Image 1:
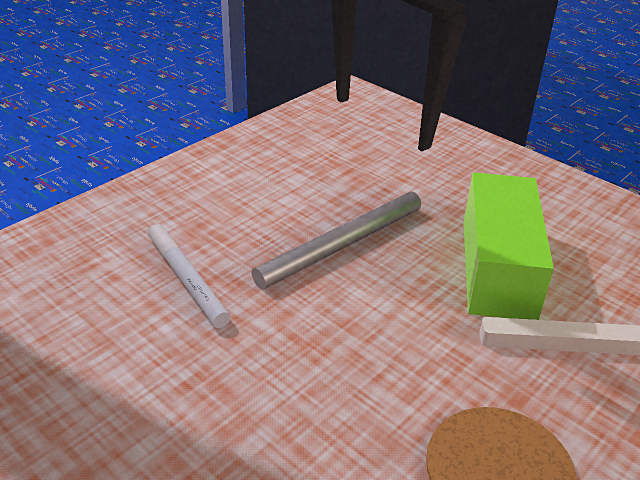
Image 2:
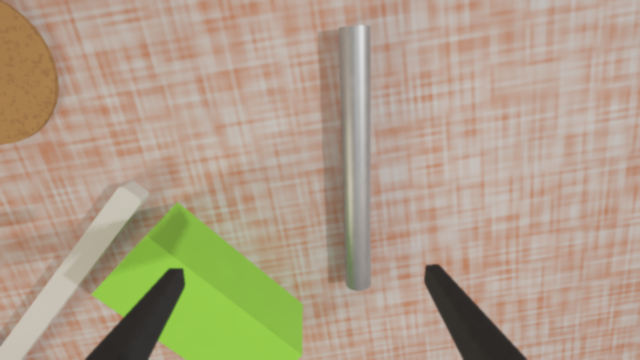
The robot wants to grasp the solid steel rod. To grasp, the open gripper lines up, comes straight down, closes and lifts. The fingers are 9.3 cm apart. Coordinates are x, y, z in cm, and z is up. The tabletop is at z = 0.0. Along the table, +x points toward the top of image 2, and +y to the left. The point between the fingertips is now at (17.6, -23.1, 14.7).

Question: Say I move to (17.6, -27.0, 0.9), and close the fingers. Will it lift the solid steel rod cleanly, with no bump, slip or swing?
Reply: Yes.
